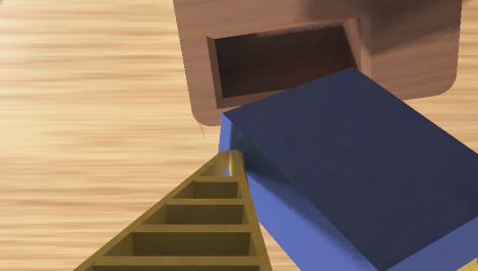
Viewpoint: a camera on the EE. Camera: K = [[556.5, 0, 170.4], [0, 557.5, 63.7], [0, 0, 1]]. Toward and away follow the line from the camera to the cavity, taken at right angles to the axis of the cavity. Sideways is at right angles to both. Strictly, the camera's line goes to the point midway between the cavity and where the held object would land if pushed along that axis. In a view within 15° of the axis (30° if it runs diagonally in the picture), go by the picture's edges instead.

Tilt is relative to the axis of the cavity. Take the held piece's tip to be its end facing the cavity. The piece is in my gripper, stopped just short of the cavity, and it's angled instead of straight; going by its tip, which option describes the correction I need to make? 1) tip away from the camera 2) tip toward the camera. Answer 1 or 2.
1
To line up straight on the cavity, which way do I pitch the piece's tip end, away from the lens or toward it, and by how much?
Away from the lens, 20°
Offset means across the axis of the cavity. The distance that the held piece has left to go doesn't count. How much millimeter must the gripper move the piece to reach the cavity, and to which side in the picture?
5.8 mm to the right
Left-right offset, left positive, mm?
5.8 mm
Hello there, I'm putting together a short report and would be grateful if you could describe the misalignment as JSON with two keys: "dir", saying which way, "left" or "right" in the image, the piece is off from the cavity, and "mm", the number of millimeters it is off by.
{"dir": "left", "mm": 5.8}
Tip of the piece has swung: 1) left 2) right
1
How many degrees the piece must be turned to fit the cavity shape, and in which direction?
9° counterclockwise
